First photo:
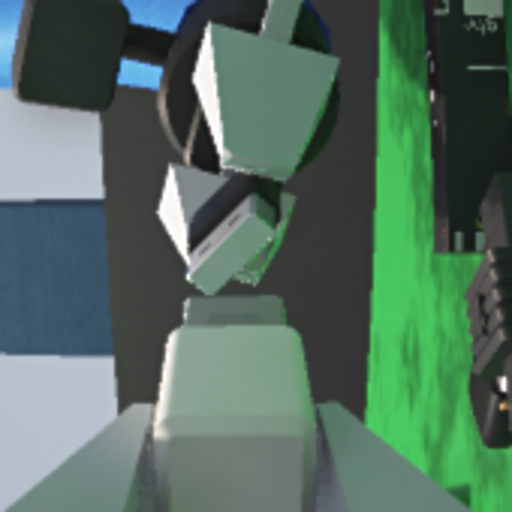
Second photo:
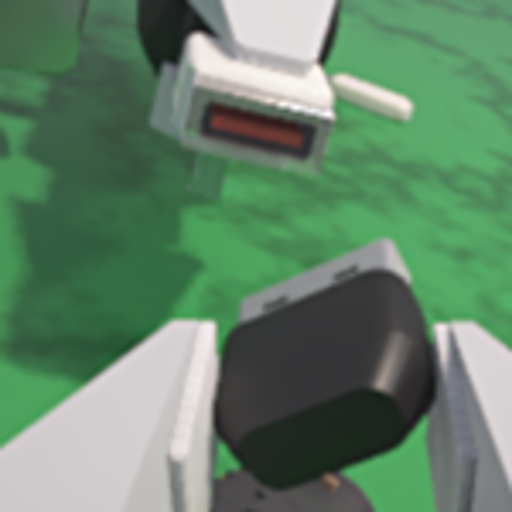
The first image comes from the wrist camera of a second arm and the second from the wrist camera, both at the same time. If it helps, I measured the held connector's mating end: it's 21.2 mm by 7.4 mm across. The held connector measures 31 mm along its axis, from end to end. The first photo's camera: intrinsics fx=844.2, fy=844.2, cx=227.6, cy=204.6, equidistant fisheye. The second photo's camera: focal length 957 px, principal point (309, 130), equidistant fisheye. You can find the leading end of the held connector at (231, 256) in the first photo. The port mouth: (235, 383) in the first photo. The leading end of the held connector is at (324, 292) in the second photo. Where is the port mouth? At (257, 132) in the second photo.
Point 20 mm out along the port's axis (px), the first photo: (234, 323)
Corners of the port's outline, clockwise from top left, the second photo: (206, 99), (319, 125), (307, 163), (196, 138)
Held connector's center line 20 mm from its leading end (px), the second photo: (323, 381)
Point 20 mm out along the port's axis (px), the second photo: (266, 170)
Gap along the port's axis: 61.9 mm
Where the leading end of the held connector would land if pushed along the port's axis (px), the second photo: (279, 133)
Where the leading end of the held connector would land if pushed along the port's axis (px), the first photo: (230, 407)

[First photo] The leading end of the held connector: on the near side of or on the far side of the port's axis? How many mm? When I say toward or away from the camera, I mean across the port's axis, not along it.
4.0 mm to the far side

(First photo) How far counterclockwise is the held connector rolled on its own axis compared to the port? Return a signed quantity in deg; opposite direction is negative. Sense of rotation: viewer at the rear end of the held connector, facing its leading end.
42

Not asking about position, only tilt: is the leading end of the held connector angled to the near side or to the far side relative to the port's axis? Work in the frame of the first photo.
Far side

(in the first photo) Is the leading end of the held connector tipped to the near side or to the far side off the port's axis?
Far side

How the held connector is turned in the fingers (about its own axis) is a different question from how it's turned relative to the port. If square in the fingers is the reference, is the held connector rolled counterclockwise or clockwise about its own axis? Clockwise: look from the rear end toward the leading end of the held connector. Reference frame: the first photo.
Counterclockwise

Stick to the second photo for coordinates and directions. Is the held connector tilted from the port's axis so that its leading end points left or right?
Right
